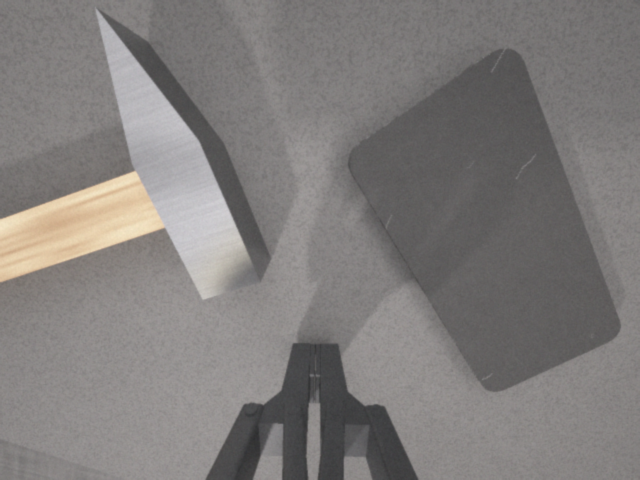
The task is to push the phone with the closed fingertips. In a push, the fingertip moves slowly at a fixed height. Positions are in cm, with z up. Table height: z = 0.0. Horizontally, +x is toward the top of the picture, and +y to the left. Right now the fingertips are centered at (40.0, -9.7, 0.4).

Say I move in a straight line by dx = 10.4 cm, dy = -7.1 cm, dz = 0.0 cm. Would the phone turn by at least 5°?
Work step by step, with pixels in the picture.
The push goes from (315, 356) to (497, 136).
In the picture, it goes mostly up.
The center of mass is at (493, 252).
The push's line passes left of the center of mass.
Pushing up, left of the center of mass, turns it clockwise.
Answer: Yes.

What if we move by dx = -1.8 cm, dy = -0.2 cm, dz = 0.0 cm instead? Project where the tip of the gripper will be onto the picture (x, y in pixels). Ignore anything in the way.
(318, 384)

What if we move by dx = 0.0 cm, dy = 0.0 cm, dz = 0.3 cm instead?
(315, 361)
